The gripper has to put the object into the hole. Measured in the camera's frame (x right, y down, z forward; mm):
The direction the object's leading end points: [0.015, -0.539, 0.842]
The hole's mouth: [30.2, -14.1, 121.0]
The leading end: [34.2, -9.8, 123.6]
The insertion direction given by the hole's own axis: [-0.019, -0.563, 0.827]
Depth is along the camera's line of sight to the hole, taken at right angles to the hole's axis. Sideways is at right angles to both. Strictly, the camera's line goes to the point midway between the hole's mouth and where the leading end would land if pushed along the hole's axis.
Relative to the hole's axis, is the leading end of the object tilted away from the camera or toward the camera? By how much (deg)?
2° away

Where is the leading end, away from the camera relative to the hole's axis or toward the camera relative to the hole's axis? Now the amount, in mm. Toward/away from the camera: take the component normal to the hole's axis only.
6.4 mm away

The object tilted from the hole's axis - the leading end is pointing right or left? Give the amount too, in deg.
1° right

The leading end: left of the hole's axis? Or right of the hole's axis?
right
